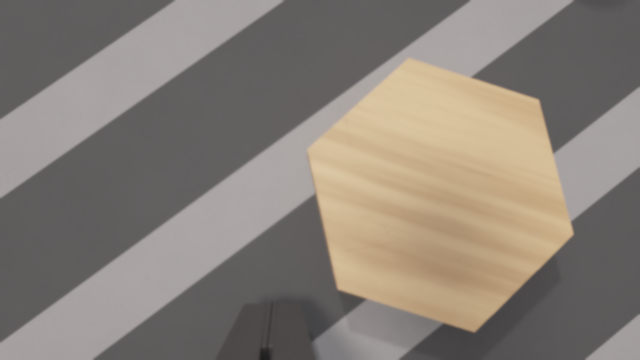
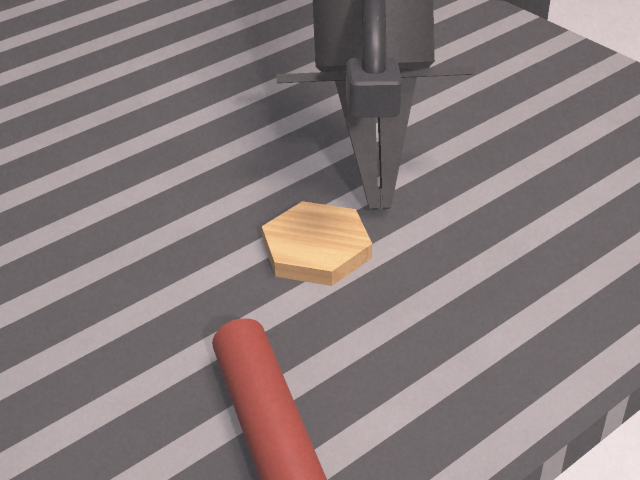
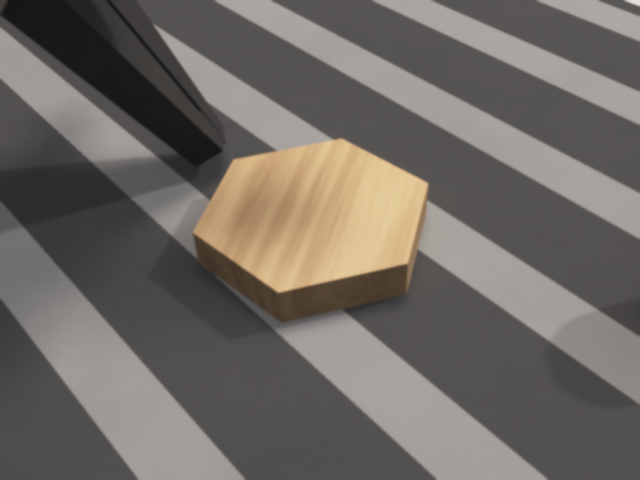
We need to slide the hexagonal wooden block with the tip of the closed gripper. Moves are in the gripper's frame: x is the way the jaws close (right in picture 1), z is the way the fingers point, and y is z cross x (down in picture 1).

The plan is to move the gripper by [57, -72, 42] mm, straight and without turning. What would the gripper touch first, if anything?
The hexagonal wooden block

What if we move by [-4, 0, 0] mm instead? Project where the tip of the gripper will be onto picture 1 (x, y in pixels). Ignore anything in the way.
[259, 315]
